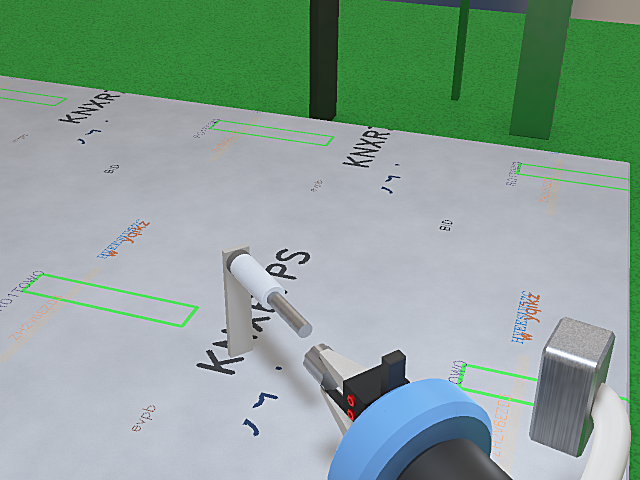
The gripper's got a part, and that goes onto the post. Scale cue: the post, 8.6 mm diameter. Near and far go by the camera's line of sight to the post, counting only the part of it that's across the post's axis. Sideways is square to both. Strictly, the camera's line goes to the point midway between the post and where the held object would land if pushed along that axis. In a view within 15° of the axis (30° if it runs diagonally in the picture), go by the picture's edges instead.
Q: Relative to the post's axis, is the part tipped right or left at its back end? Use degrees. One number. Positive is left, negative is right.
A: 0
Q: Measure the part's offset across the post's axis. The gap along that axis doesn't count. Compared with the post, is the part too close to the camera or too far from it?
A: Too close
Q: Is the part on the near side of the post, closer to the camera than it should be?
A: Yes
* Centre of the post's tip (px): [305, 331]
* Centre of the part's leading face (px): [316, 356]
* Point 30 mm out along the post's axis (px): [336, 362]
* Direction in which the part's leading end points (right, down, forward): [-0.52, -0.44, 0.73]
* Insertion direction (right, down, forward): [-0.52, -0.44, 0.73]
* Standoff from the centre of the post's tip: 27.8 mm
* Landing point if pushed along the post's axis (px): [288, 327]
